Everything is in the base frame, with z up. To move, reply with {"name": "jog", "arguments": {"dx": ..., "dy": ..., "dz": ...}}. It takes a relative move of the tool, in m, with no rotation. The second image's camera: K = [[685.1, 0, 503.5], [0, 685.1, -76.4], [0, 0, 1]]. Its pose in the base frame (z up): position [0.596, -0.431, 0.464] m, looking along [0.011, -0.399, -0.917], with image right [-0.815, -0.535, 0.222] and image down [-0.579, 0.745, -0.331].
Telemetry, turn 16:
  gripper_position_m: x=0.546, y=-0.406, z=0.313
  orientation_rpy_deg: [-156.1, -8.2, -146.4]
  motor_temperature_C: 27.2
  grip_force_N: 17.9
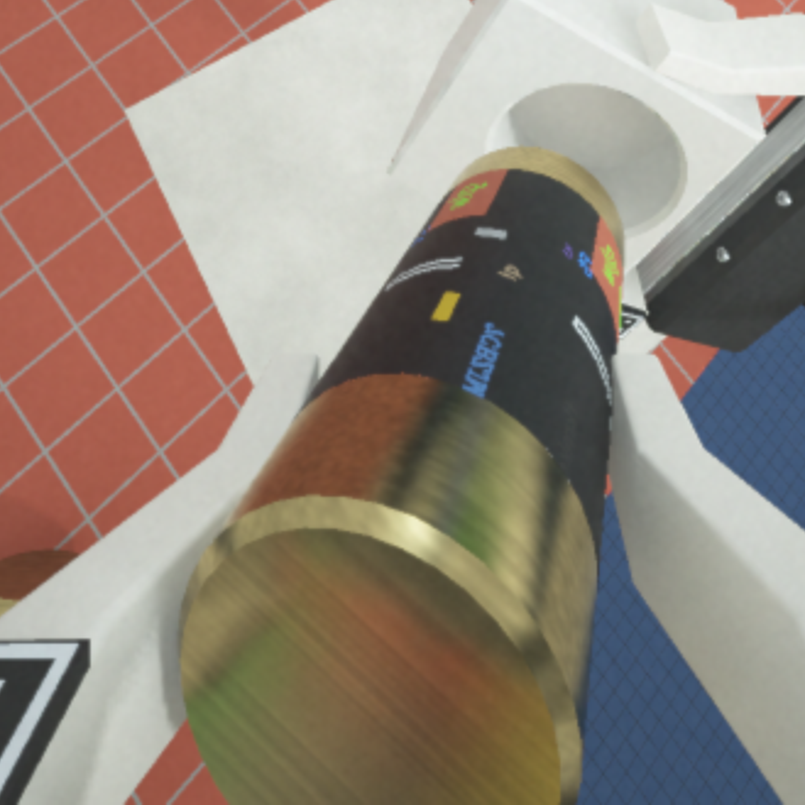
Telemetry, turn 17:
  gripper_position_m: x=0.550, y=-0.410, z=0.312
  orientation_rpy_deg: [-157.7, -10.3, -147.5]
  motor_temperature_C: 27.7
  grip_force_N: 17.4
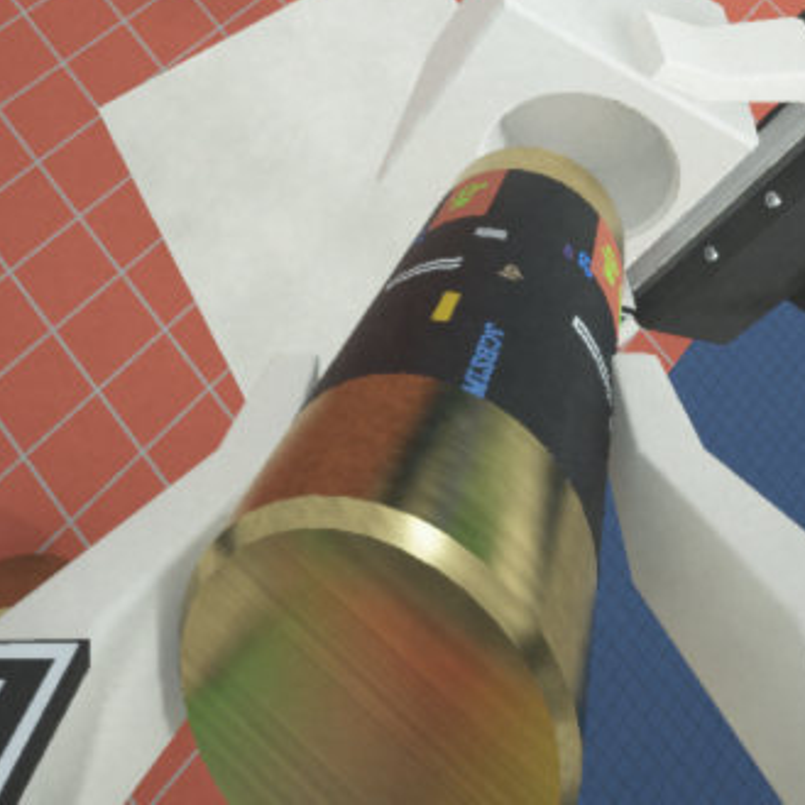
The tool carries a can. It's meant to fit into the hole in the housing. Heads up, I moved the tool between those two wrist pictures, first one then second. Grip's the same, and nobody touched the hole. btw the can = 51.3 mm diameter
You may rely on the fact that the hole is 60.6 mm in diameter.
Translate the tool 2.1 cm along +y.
{"name": "jog", "arguments": {"dx": 0.000, "dy": 0.021, "dz": 0.000}}

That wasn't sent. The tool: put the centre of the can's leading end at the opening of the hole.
{"name": "jog", "arguments": {"dx": -0.009, "dy": -0.025, "dz": -0.022}}
